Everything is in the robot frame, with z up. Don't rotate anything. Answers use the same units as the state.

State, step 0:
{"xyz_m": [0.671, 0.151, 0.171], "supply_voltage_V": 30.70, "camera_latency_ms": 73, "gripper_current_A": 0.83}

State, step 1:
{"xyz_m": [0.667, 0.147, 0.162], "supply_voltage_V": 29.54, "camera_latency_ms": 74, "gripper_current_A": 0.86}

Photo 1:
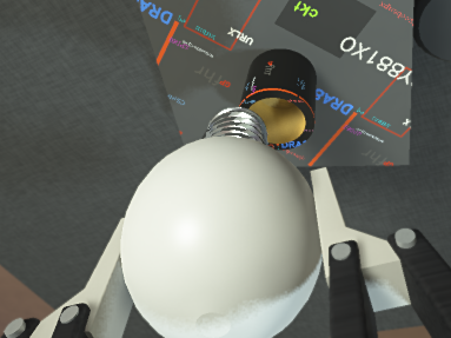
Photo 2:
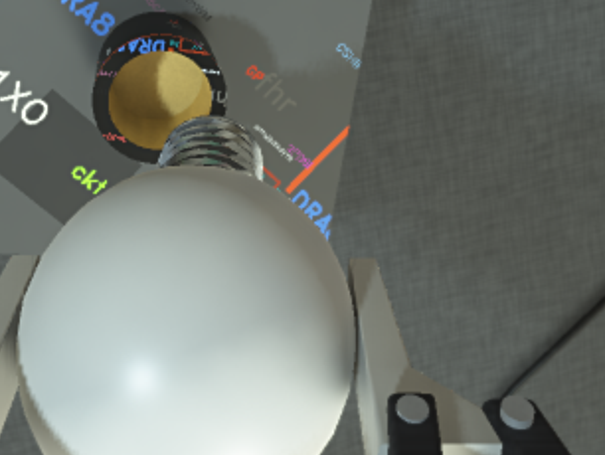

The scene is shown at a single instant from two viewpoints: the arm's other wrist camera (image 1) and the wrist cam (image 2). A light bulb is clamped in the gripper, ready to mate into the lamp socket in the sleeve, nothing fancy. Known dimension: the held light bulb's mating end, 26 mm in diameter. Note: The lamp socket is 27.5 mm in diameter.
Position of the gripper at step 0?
[0.671, 0.151, 0.171]
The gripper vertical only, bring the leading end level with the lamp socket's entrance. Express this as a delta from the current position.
[0.000, 0.000, -0.016]
